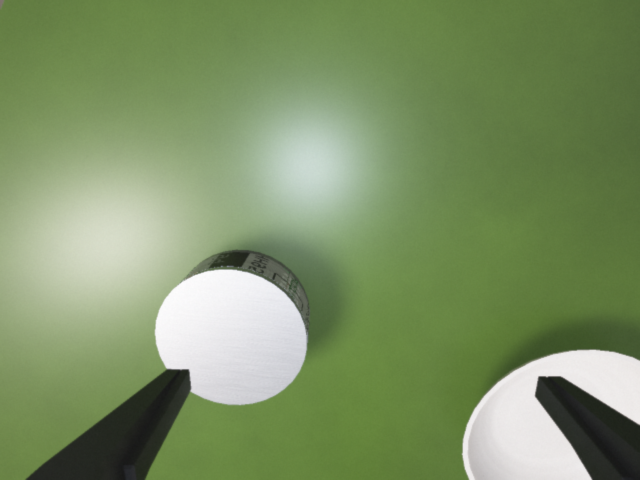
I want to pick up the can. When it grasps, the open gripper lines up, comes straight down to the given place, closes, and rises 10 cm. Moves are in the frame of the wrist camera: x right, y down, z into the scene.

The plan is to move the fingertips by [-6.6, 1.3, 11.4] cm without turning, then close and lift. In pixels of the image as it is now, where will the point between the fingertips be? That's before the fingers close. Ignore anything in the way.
[227, 333]

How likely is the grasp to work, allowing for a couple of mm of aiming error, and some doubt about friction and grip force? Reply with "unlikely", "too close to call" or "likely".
likely

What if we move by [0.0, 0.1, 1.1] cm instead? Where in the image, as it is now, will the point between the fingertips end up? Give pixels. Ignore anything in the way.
[357, 371]

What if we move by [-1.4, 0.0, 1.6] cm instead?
[315, 364]

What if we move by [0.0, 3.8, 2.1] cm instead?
[355, 470]

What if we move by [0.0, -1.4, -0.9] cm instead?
[365, 342]
